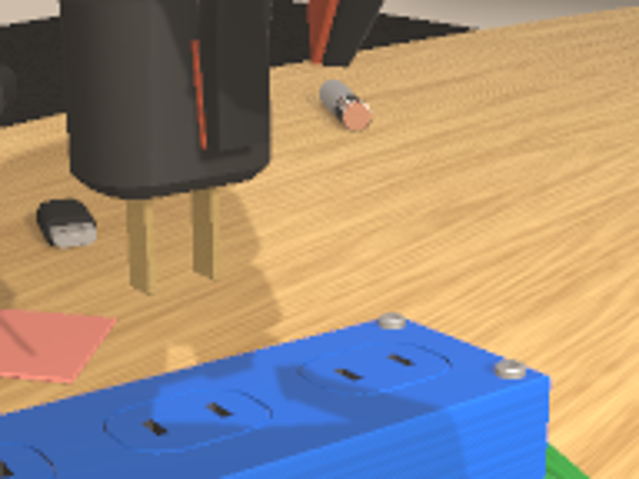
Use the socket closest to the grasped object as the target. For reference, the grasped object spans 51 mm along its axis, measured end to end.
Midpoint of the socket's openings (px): (187, 418)
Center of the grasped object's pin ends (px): (175, 283)
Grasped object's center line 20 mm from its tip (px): (171, 168)
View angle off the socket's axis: 67°
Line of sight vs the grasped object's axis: 71°
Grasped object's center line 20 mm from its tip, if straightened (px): (166, 167)
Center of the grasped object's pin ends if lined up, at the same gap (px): (176, 283)
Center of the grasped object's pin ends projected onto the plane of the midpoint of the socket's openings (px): (186, 418)

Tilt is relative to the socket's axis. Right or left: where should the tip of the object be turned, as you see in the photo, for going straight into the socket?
right

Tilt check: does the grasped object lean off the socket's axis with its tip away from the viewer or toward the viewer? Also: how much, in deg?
3° away

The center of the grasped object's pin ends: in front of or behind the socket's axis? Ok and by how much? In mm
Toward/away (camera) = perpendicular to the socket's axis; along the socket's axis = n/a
0.1 mm behind

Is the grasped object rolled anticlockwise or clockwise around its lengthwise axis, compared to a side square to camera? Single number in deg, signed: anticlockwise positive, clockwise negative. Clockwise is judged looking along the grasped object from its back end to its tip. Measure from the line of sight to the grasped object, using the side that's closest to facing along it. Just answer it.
31

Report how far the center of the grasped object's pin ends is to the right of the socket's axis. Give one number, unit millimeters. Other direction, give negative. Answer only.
0.0
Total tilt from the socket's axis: 4°
